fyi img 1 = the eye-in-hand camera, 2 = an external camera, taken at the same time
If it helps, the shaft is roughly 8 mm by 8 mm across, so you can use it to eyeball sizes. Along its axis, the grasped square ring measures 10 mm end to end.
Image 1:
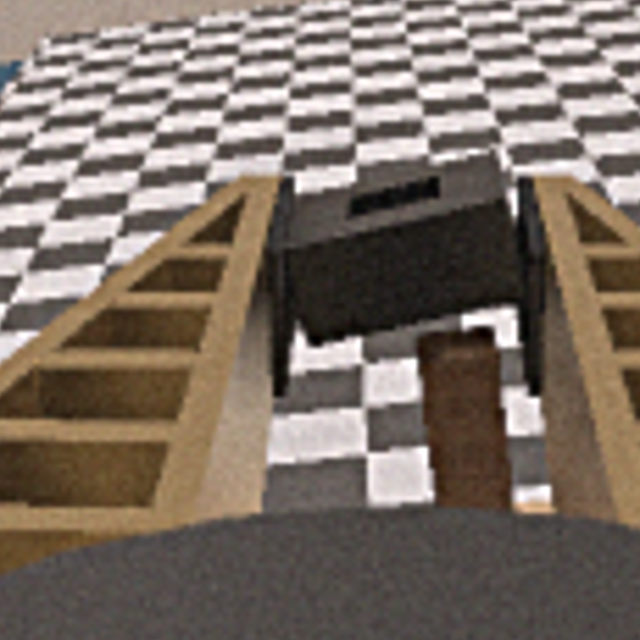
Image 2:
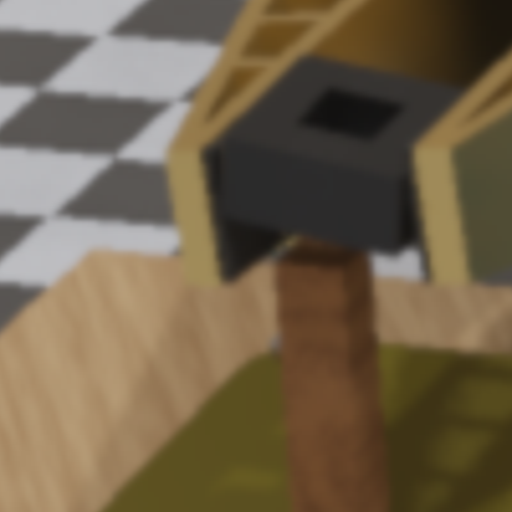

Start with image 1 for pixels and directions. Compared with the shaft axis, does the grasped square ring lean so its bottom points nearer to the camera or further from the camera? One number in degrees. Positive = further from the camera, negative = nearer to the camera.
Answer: -3.9
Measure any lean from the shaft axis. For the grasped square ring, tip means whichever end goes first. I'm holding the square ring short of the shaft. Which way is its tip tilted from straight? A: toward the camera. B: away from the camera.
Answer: A
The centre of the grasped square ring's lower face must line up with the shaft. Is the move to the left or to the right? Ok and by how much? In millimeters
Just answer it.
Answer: Right, 3.0 mm
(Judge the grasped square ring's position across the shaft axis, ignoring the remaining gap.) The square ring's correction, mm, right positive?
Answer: 3.0 mm
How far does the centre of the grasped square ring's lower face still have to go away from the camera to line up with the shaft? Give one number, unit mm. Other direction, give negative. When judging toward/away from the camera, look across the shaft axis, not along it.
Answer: 1.2
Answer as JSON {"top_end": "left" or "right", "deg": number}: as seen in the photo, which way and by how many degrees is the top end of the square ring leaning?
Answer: {"top_end": "left", "deg": 7.3}
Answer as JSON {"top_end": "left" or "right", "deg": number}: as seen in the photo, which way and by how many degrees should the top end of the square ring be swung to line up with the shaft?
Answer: {"top_end": "right", "deg": 7.3}
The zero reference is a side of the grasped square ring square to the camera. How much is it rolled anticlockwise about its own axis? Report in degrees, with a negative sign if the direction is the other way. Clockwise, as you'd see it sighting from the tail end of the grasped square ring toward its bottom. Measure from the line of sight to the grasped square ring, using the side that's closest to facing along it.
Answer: -4.6
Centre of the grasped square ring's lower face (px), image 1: [418, 291]
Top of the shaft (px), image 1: [455, 343]
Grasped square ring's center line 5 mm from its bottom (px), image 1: [406, 243]
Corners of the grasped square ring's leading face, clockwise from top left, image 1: [320, 285], [519, 239], [530, 299], [306, 350]
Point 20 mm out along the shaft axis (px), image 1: [433, 150]
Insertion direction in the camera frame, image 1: [0.11, 0.95, 0.30]
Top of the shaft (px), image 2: [322, 251]
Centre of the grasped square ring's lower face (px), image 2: [348, 195]
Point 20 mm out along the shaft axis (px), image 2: [309, 77]
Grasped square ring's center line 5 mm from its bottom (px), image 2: [349, 154]
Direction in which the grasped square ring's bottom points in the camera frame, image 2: [-0.06, 0.91, 0.40]
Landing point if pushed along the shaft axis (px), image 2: [352, 250]
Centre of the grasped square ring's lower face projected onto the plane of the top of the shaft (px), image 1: [426, 351]
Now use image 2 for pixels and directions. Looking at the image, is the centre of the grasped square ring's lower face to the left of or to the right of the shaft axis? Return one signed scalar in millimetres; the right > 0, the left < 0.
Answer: 3.2
